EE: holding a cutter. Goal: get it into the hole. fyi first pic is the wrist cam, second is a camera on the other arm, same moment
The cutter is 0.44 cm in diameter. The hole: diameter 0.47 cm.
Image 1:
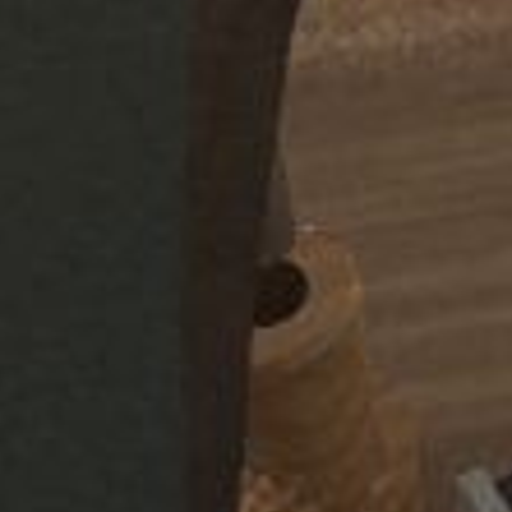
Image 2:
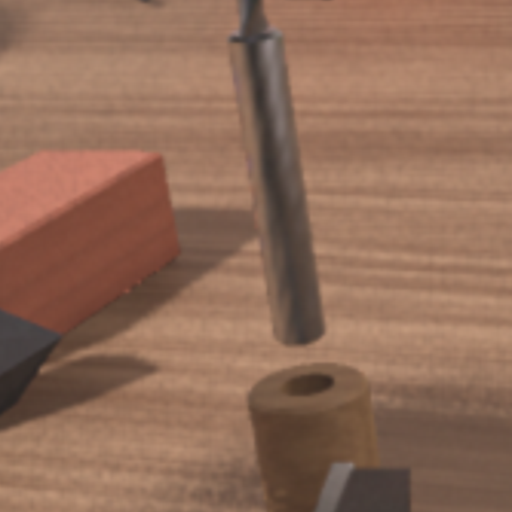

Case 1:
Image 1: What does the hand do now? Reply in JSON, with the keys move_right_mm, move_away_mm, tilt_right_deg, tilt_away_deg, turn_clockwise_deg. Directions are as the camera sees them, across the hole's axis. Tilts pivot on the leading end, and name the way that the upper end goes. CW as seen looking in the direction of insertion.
{"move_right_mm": 0.0, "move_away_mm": -0.1, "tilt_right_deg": 0, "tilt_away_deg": 0, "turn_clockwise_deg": 0}
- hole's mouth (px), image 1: [267, 292]
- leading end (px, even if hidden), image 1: [258, 241]
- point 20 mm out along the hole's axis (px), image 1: [220, 50]
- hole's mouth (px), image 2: [307, 385]
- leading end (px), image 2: [301, 338]
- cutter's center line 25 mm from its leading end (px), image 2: [256, 46]
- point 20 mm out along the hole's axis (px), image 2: [271, 159]
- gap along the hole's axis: 4.3 mm
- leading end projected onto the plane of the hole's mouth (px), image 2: [308, 384]
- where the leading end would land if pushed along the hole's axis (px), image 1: [267, 290]
